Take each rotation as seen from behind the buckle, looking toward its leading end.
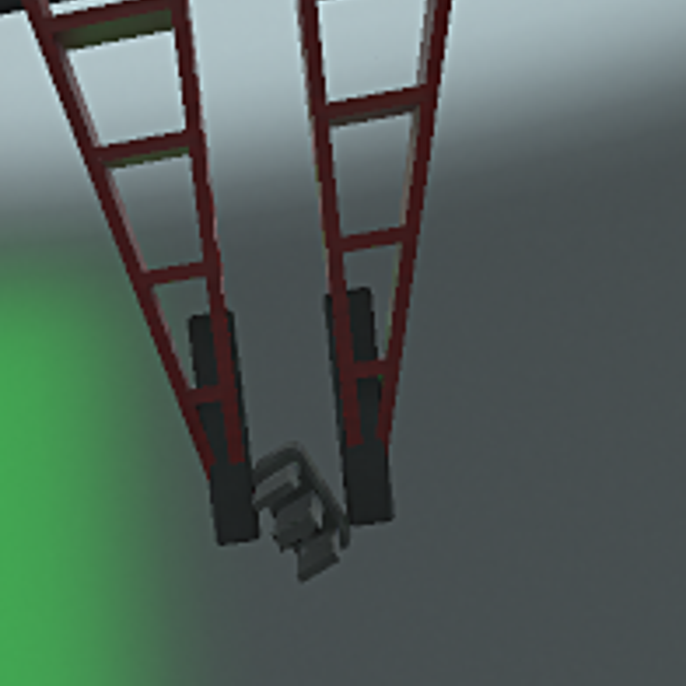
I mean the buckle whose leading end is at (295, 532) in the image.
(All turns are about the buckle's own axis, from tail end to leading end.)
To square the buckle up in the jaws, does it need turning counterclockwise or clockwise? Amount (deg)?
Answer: 24° counterclockwise
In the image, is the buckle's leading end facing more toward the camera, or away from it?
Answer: Toward
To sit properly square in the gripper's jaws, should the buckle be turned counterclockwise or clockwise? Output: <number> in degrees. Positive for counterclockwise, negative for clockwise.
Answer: 24
